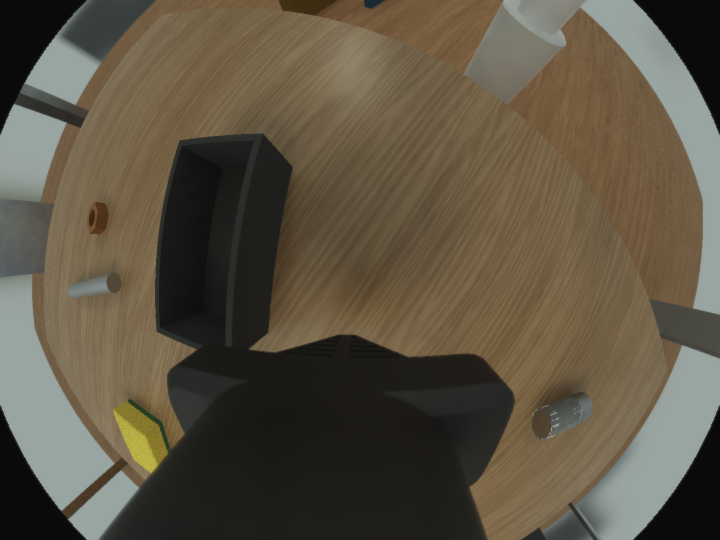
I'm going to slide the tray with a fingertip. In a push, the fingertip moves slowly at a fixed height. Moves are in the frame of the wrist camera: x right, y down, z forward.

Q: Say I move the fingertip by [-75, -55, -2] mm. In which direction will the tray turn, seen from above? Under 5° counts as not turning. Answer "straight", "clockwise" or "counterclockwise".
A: straight
